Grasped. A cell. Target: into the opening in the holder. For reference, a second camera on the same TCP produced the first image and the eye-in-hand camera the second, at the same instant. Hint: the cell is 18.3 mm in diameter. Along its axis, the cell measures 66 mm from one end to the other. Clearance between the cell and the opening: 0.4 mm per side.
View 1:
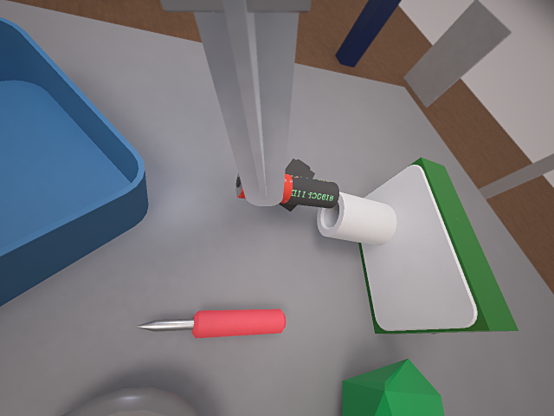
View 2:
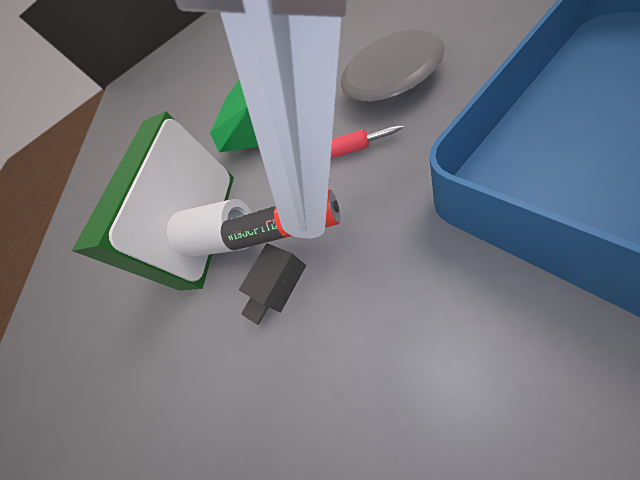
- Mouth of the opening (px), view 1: (329, 213)
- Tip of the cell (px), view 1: (331, 195)
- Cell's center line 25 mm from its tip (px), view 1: (299, 190)
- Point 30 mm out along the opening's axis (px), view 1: (290, 205)
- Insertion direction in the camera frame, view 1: [0.92, 0.19, 0.34]
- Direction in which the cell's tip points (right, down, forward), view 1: [0.91, 0.10, 0.39]
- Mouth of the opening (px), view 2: (239, 224)
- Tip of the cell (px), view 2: (231, 235)
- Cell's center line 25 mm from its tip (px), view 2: (267, 225)
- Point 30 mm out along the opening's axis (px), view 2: (281, 216)
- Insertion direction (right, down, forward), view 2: [-0.92, 0.12, 0.38]
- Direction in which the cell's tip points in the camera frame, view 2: [-0.92, 0.22, 0.33]
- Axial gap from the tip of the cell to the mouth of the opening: 1.0 mm
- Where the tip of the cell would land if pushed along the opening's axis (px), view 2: (229, 235)
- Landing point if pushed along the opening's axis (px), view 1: (332, 195)

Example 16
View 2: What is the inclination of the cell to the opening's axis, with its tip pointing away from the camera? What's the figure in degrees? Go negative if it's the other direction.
-4

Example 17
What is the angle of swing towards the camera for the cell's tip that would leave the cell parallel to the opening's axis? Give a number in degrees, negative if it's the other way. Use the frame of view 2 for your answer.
-4

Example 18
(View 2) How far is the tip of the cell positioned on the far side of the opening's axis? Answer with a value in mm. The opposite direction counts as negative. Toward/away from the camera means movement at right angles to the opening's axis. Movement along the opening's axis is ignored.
-11.3

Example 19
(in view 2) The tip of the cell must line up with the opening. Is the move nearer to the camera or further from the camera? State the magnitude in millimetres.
11.3 mm further
